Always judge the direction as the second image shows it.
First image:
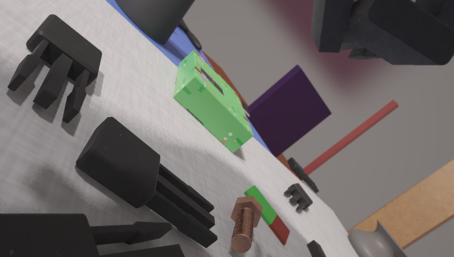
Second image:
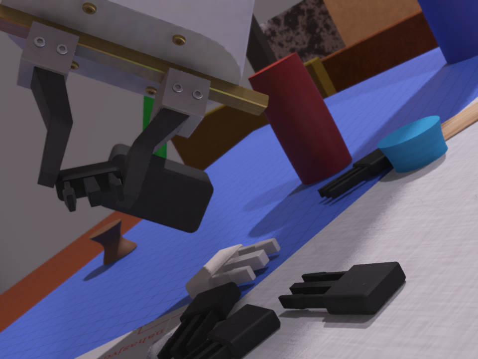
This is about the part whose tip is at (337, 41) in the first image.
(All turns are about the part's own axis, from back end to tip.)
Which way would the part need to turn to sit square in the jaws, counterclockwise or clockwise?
clockwise
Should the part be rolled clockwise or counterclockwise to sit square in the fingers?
clockwise
